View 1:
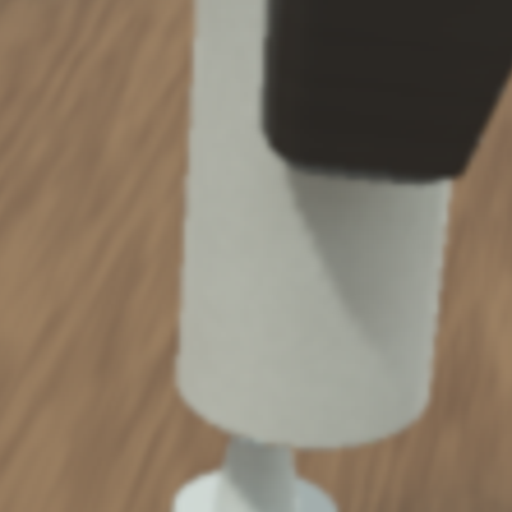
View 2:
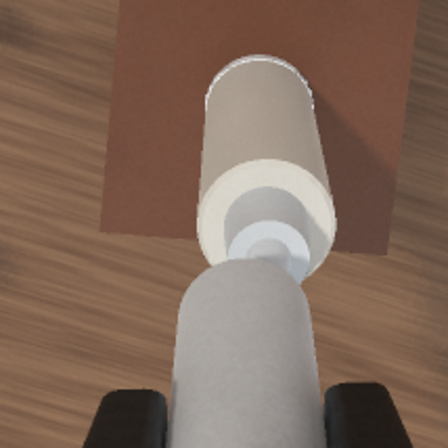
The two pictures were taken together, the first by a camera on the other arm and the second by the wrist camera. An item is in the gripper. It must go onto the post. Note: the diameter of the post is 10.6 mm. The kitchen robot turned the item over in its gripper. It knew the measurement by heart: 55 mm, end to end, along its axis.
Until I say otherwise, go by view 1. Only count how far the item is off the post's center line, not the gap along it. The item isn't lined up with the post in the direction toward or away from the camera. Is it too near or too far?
Too near
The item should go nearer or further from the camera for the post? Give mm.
Further, 2.5 mm.
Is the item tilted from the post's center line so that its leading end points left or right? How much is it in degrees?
0.0°
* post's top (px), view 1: (261, 432)
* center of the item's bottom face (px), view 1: (302, 388)
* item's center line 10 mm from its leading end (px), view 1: (315, 226)
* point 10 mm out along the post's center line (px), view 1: (271, 275)
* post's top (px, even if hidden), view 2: (270, 283)
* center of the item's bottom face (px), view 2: (244, 318)
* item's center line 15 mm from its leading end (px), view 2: (245, 407)
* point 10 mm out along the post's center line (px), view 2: (273, 334)
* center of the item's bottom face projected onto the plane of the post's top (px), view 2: (244, 297)
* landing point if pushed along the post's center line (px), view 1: (297, 456)
